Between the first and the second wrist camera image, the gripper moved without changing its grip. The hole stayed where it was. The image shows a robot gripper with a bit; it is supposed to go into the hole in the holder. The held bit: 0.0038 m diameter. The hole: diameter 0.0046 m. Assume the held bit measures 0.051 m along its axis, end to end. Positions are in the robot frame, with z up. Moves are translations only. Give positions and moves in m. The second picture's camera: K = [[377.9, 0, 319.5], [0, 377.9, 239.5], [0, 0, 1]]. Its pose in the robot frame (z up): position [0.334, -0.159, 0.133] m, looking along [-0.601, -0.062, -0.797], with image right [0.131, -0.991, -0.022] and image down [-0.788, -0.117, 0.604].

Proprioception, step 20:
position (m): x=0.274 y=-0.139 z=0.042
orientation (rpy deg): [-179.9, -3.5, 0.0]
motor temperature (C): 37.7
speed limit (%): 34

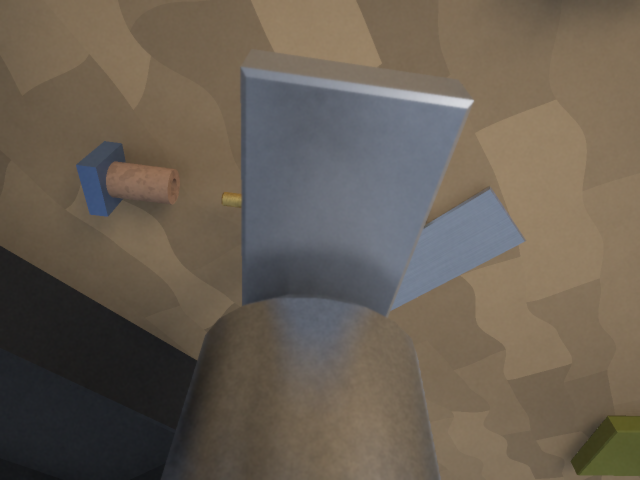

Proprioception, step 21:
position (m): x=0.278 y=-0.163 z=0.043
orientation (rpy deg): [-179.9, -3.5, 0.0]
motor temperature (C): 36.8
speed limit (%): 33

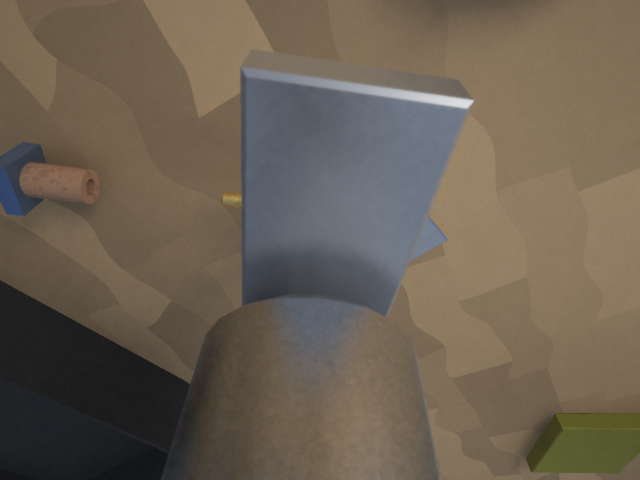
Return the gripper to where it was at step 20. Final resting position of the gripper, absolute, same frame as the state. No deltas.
x=0.274 y=-0.139 z=0.042
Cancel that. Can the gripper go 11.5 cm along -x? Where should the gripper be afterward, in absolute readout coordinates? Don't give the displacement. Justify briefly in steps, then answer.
Now at x=0.278 y=-0.163 z=0.043
Move by x=-0.115 y=0.000 z=0.000
x: 0.278 - 0.115 = 0.163
y: -0.163 + 0.000 = -0.163
z: 0.043 + 0.000 = 0.043
So: x=0.163 y=-0.163 z=0.043
